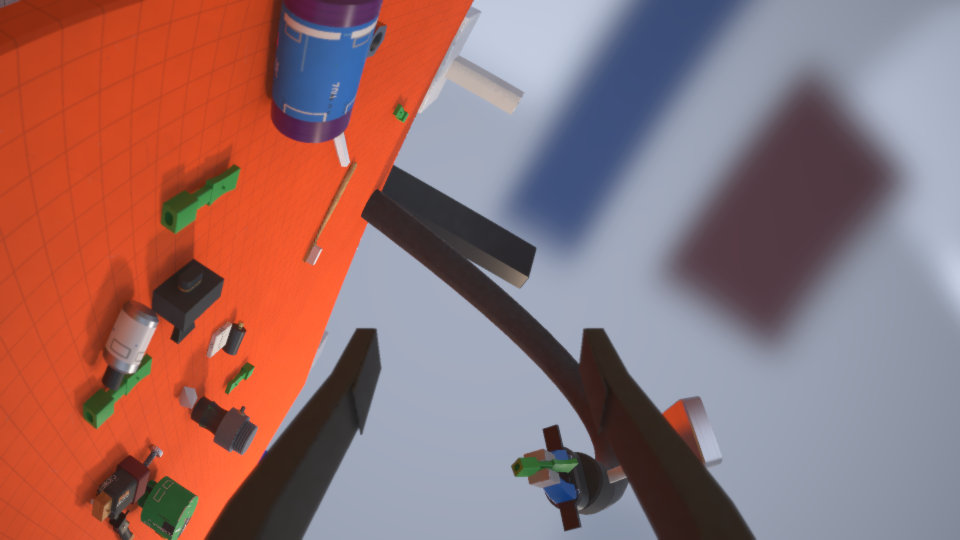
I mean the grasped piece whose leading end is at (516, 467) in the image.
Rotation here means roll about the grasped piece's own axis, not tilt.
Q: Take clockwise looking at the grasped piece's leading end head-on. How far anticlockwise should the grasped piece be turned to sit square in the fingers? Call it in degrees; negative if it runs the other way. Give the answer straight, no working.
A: -15
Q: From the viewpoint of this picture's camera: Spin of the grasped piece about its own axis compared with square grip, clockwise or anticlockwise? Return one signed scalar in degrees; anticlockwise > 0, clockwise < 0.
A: +15
